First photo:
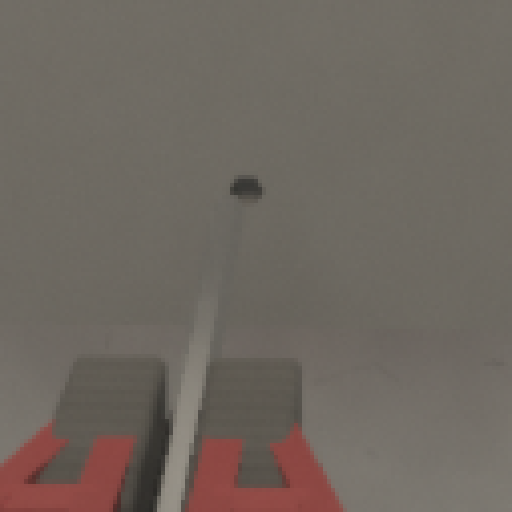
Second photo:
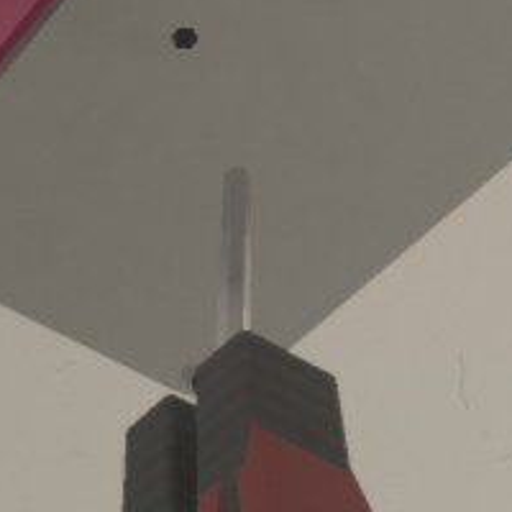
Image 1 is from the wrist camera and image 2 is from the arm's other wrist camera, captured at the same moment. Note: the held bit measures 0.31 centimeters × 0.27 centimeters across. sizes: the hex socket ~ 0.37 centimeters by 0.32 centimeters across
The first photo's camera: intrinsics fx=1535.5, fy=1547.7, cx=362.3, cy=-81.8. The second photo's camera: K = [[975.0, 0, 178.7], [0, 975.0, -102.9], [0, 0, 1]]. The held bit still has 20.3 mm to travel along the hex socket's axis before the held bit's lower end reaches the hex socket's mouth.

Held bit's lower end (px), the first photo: (228, 207)
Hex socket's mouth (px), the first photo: (246, 191)
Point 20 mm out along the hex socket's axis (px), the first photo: (230, 279)
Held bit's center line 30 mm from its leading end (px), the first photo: (189, 418)
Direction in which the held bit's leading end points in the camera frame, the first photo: [0.01, -0.33, 0.94]
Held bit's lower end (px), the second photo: (237, 176)
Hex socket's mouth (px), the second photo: (184, 38)
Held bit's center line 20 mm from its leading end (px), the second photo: (233, 316)
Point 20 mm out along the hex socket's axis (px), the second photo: (185, 144)
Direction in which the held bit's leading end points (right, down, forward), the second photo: [0.07, -0.39, 0.92]
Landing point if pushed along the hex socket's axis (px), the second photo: (229, 65)
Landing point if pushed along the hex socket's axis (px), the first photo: (245, 125)

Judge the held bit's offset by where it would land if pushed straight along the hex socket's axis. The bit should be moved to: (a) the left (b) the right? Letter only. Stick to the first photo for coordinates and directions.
b

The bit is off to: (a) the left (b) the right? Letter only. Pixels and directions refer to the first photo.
a

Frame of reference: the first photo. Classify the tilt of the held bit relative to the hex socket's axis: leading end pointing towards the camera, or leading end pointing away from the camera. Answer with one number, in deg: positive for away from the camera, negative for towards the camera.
-5.9

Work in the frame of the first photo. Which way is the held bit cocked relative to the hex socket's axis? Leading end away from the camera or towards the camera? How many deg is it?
Towards, 5.9 degrees

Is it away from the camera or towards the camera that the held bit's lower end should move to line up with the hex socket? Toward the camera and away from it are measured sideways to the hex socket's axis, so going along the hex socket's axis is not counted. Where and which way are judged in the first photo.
Away

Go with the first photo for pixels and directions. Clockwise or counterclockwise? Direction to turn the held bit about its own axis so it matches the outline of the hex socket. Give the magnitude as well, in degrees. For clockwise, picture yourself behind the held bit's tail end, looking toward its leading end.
Hard to tell from this view: somewhere between 11.0 degrees clockwise and 17.0 degrees counterclockwise. A closer look or another angle would help.

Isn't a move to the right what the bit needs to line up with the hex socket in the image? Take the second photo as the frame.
No

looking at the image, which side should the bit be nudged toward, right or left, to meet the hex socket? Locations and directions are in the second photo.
left
